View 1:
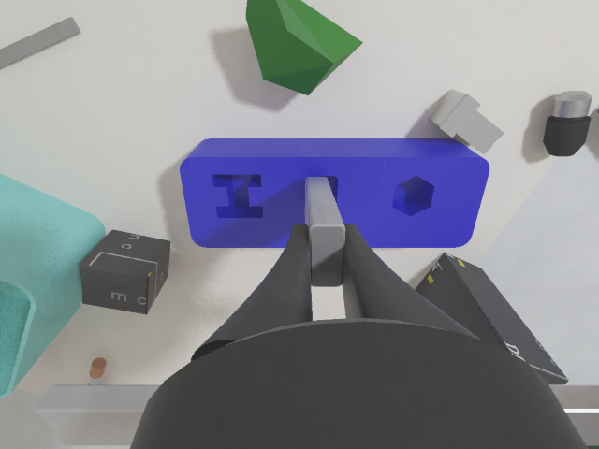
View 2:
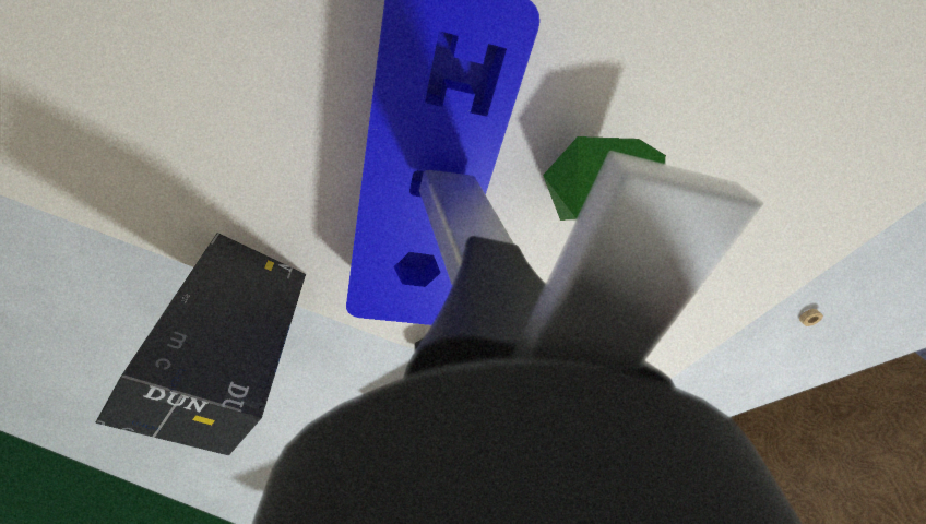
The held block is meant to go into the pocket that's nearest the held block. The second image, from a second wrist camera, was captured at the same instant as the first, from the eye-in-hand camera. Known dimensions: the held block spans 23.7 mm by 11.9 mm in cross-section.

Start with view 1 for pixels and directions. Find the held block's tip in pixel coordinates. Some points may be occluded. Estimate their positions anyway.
(315, 198)
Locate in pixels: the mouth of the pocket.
(325, 196)
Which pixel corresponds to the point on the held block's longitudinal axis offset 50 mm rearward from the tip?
(322, 232)
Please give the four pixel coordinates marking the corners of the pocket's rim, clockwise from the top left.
(314, 176), (338, 176), (336, 216), (313, 216)
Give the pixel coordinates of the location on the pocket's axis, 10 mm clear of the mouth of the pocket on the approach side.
(326, 204)
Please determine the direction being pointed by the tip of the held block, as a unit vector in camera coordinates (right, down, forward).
[-0.01, -0.34, 0.94]
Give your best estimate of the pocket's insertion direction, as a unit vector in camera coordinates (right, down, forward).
[0.00, -0.48, 0.88]
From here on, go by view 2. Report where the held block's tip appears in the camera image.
(447, 184)
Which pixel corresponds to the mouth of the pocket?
(437, 187)
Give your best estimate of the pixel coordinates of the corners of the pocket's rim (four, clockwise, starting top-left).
(413, 169), (467, 179), (460, 203), (408, 194)
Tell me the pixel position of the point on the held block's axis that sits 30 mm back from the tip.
(465, 222)
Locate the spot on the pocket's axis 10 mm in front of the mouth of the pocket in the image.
(439, 197)
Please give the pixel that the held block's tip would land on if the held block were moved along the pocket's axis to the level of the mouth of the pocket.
(445, 176)
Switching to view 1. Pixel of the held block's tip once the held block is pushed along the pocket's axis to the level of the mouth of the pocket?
(315, 192)
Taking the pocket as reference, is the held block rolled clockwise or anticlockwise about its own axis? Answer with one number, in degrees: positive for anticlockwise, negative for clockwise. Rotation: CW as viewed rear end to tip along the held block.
0
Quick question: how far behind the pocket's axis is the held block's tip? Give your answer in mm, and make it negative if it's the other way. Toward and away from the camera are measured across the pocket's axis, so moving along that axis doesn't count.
-3
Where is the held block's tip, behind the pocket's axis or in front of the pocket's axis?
in front
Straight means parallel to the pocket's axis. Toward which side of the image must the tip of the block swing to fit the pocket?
Right
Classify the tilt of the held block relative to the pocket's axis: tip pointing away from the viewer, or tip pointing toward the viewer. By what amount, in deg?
away, 8°
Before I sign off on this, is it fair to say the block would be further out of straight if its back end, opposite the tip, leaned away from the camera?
No
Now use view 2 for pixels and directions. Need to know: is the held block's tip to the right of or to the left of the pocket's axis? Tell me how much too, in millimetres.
right, 4 mm
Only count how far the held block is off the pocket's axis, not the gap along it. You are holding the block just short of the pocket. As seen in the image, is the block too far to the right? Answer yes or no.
Yes
